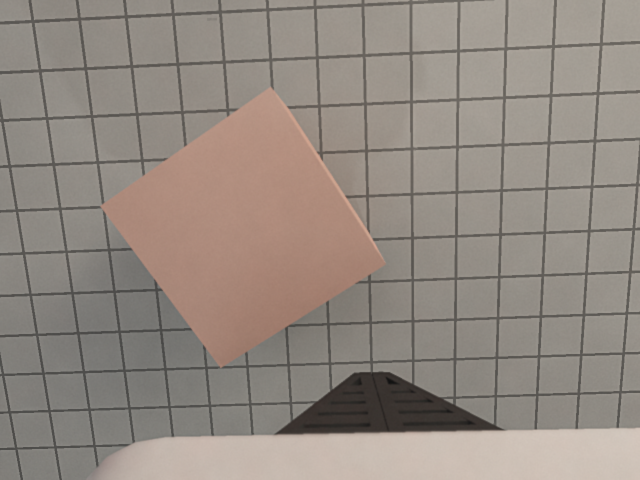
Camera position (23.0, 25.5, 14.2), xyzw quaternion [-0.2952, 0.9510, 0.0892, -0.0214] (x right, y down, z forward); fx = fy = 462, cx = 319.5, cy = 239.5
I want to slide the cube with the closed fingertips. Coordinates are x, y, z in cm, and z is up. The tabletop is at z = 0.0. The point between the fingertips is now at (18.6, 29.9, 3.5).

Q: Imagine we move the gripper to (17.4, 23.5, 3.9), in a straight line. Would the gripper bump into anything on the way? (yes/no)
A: no

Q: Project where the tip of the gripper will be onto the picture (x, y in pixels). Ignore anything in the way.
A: (584, 223)

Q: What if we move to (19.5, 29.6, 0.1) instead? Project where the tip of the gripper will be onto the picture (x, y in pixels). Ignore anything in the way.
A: (341, 324)

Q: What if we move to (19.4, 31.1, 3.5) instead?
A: (318, 418)
